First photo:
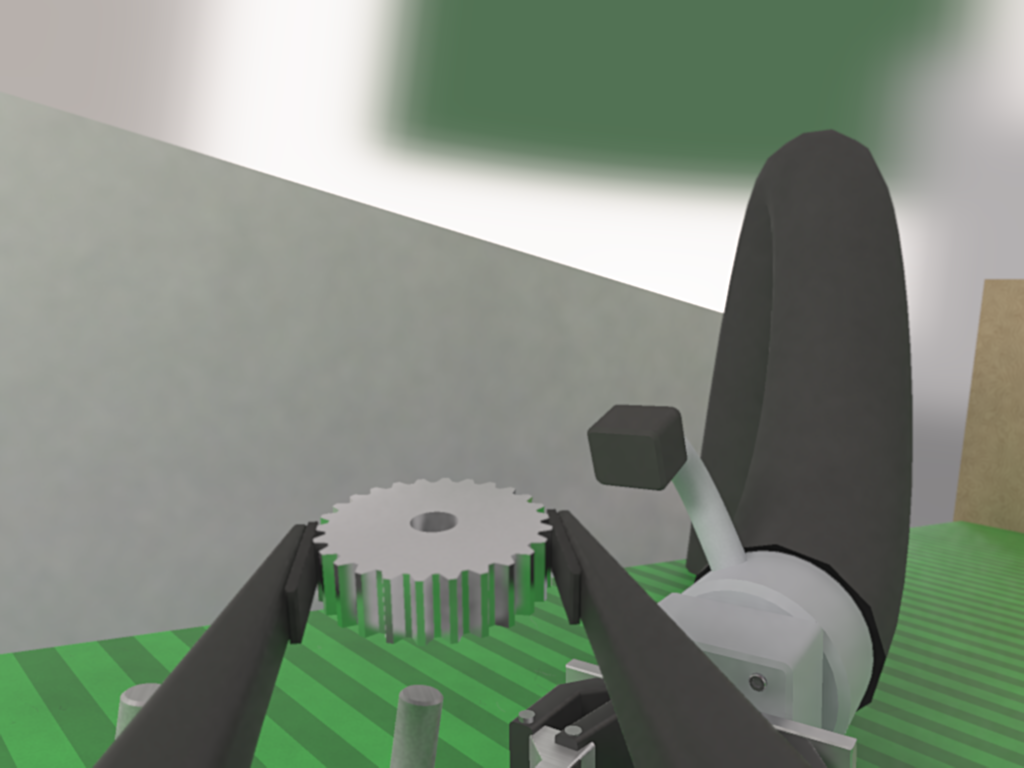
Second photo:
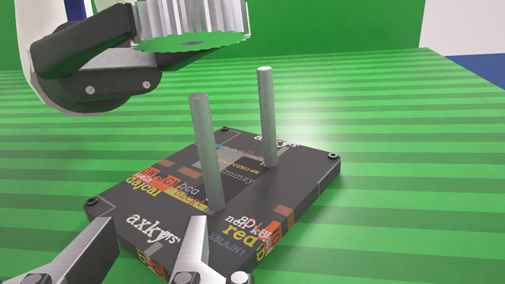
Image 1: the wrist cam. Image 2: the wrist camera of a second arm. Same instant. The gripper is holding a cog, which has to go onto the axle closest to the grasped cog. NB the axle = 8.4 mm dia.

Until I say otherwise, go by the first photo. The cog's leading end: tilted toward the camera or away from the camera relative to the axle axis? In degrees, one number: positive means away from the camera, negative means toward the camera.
14
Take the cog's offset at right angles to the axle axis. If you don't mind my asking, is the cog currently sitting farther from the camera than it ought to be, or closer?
farther
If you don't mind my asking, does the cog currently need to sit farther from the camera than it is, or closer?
closer
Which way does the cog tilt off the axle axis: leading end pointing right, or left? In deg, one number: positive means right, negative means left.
8
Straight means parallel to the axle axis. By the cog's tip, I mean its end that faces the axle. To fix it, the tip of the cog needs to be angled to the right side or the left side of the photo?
It needs to be angled to the left side.
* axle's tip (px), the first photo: (421, 693)
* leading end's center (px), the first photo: (436, 578)
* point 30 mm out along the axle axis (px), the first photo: (441, 537)
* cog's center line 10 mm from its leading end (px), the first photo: (434, 531)
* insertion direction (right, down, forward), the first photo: [-0.13, 0.99, 0.00]
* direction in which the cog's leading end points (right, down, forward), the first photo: [0.01, 0.97, 0.25]
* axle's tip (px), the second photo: (197, 94)
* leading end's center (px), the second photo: (192, 43)
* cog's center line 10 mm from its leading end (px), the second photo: (188, 15)
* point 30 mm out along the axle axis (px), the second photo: (184, 19)
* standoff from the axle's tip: 21.3 mm
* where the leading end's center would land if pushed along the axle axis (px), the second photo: (201, 96)
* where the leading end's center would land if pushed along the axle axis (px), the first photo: (422, 686)
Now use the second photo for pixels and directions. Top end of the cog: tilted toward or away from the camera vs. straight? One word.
away
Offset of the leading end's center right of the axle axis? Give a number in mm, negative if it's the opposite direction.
1.5
